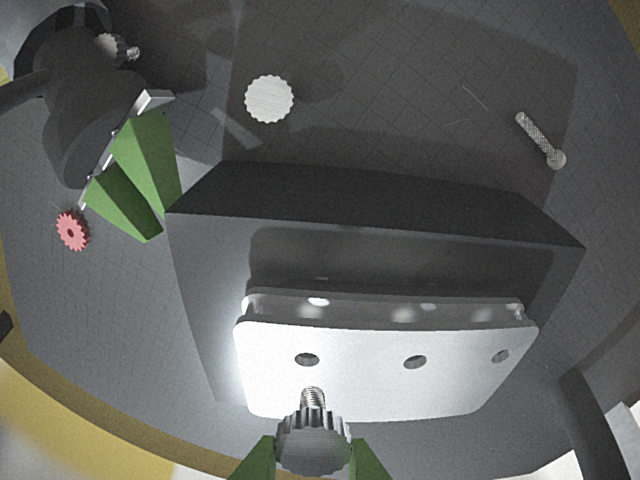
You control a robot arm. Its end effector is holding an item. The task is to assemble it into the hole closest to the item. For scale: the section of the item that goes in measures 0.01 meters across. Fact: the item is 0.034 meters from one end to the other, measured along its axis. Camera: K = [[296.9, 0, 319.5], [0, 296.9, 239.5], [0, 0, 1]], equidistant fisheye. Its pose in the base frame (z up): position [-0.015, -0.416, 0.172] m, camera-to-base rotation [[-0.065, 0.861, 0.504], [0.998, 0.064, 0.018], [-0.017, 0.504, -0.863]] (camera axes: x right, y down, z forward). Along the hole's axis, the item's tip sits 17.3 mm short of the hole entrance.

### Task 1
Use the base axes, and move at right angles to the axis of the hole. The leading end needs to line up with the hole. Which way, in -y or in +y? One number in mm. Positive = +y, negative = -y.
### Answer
-2.9

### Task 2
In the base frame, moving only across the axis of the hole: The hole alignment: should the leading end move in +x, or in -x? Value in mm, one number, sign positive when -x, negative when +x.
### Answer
+0.6

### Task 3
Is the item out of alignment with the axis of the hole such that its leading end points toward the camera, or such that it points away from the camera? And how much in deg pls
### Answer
26° away

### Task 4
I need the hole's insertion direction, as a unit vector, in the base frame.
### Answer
[0.00, 0.00, -1.00]

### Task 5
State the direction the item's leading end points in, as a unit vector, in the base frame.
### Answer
[0.44, -0.02, -0.90]

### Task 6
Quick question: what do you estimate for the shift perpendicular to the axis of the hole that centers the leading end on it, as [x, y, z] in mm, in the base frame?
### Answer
[-0.6, -2.9, 0.0]
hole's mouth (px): (306, 360)
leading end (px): (312, 394)
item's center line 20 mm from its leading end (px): (312, 425)
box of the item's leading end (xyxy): [300, 385, 324, 404]
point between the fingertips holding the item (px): (313, 444)
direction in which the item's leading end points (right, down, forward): [-0.03, -0.07, 1.00]
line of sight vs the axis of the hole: 54°
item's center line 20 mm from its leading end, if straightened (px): (310, 439)
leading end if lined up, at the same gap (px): (304, 393)
